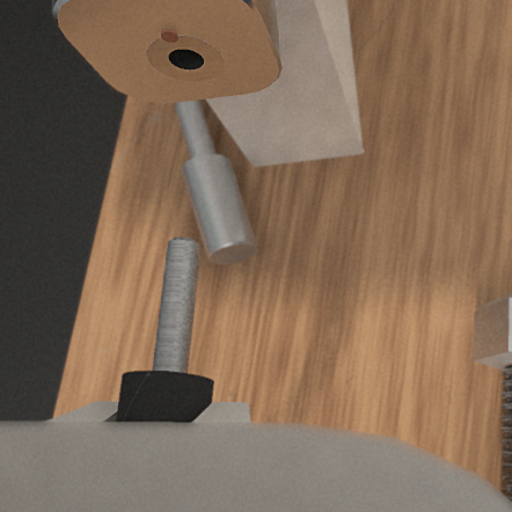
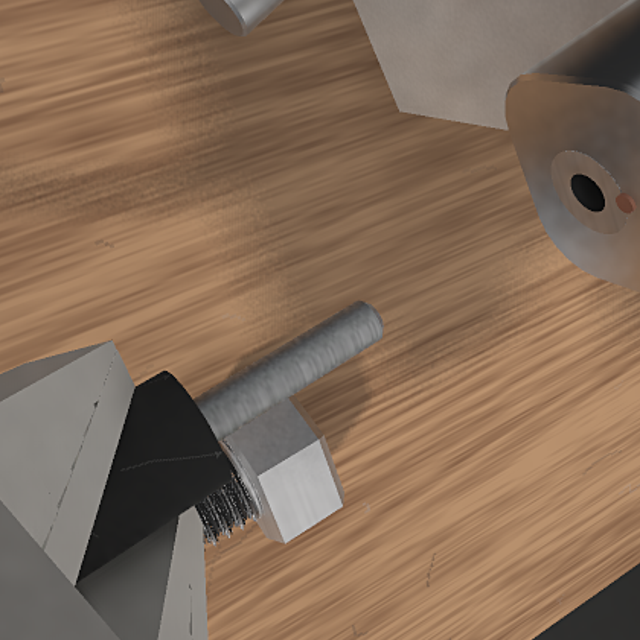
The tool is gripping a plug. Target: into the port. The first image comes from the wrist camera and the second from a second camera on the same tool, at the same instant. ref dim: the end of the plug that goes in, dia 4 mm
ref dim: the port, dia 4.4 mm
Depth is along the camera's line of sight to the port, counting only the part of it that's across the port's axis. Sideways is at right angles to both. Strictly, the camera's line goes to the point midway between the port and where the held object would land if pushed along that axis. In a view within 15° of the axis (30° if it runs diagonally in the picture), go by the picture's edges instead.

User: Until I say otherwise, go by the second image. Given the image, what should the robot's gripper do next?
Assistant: Tilt the plug's back end 5° toward the bottom of the picture and 7° away from the viewer, pivoting on its tip. Shift the plug 3 mm toward the bottom of the picture. Then guide it straight in.
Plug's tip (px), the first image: (185, 241)
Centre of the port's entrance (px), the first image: (186, 59)
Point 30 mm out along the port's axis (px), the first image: (198, 274)
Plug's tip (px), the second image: (373, 317)
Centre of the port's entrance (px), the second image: (587, 192)
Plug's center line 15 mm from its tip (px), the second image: (228, 406)
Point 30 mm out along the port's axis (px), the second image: (347, 379)
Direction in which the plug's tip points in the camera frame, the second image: [0.78, -0.46, 0.42]
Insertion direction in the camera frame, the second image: [0.76, -0.56, 0.32]
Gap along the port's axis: 25 mm
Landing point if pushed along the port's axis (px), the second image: (567, 170)
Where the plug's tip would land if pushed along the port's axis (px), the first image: (176, 70)
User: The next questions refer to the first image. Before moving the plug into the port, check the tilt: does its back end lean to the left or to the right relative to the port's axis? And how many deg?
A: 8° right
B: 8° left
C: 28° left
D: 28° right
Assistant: B
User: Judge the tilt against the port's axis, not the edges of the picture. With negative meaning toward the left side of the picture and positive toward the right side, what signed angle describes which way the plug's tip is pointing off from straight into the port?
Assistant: +8°
